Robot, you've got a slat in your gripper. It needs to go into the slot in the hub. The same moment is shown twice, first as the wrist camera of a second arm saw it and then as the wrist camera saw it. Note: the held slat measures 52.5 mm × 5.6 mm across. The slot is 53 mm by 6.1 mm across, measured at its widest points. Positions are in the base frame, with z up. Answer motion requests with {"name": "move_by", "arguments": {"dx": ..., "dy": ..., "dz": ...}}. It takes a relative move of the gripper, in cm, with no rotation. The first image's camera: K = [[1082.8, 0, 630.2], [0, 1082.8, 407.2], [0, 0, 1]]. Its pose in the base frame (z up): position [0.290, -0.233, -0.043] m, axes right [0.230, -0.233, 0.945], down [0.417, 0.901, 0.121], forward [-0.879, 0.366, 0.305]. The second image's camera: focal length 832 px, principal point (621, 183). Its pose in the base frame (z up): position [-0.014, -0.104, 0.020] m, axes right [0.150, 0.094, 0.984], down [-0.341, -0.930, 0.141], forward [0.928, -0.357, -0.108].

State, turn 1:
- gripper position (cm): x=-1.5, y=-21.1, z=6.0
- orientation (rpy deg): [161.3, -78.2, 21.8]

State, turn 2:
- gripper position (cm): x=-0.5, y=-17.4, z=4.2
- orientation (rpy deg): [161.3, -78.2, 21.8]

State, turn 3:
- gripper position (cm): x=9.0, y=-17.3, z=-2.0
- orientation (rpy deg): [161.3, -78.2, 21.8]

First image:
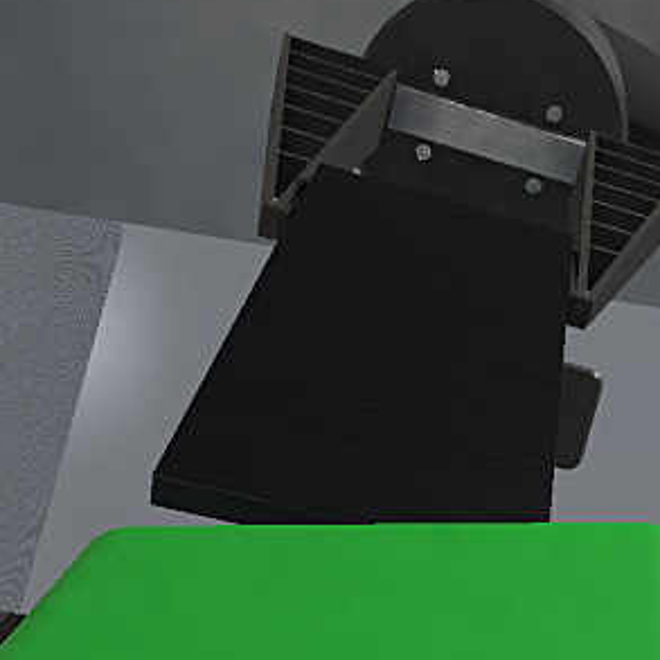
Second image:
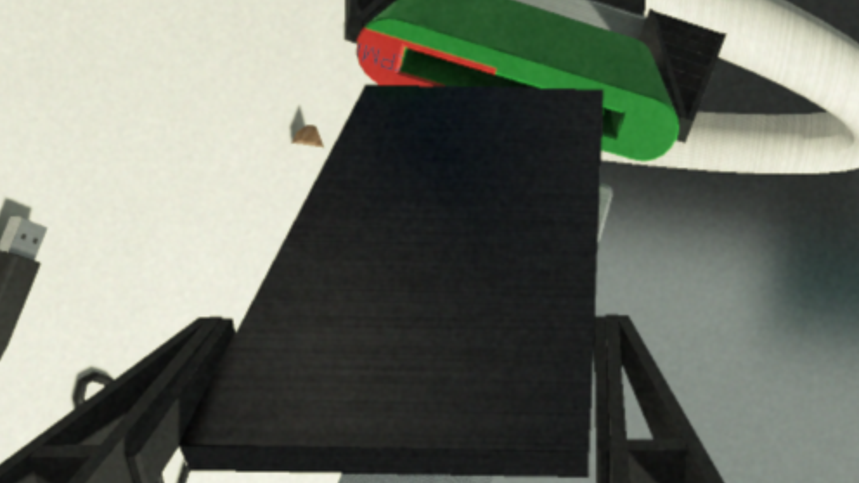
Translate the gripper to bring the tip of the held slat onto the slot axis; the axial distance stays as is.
{"name": "move_by", "arguments": {"dx": 0.1, "dy": -0.2, "dz": 0.5}}

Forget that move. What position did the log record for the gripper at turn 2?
x=-0.5, y=-17.4, z=4.2

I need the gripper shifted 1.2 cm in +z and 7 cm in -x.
{"name": "move_by", "arguments": {"dx": -7.0, "dy": 0.0, "dz": 1.2}}
